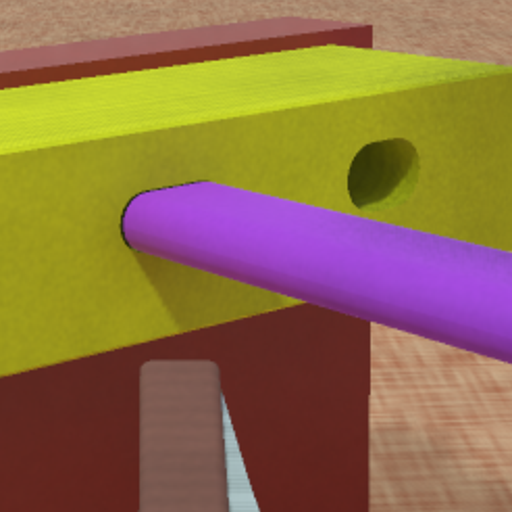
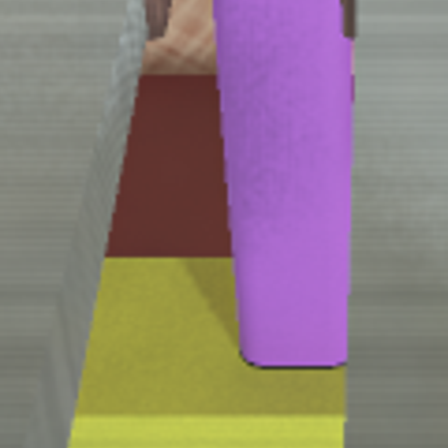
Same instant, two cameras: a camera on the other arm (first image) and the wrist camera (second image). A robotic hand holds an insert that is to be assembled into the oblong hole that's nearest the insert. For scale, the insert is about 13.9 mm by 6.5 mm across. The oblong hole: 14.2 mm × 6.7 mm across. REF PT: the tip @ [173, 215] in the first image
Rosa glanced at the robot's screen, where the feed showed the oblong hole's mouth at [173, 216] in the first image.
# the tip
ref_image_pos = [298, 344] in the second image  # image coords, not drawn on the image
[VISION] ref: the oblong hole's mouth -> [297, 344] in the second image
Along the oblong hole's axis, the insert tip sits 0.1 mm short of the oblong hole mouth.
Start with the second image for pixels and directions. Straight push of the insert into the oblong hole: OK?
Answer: Yes. It's lined up and straight, so guide it straight in.
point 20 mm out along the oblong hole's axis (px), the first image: [293, 248]
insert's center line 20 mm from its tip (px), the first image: [293, 248]
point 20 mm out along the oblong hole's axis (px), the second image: [292, 228]
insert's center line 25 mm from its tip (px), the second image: [291, 196]
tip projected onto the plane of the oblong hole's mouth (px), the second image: [298, 345]
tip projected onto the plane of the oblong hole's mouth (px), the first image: [173, 215]
